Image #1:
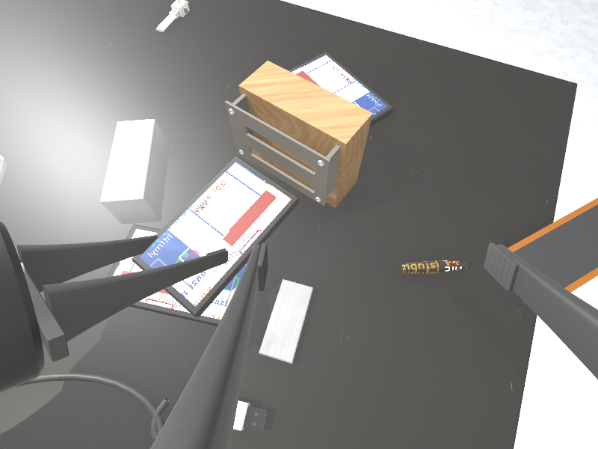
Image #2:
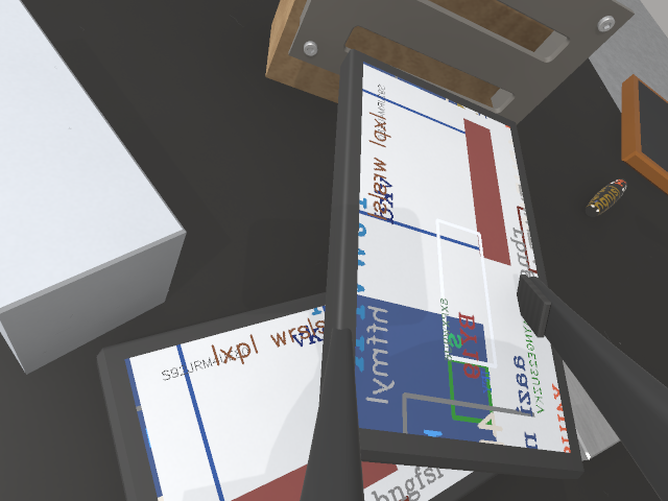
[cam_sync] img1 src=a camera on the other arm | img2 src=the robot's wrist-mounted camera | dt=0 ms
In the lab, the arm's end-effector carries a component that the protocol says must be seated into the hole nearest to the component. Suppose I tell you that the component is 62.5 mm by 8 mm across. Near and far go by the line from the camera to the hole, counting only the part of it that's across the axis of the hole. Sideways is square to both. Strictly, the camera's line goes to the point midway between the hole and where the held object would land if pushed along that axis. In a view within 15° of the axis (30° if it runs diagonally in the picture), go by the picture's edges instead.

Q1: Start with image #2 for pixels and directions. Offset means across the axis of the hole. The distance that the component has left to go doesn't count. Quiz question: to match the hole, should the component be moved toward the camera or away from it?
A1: Away from it
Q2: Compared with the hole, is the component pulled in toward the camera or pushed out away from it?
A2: Pulled in
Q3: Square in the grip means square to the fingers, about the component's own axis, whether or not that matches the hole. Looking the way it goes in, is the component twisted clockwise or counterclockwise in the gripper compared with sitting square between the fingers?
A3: It's twisted clockwise in the gripper.
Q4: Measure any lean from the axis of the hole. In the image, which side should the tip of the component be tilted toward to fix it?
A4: Left
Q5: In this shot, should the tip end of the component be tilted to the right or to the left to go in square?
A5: It should be tilted to the left.
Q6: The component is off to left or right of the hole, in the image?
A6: Left
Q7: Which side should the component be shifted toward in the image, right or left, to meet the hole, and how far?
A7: Right, 1 mm
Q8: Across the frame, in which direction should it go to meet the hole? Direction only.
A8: right
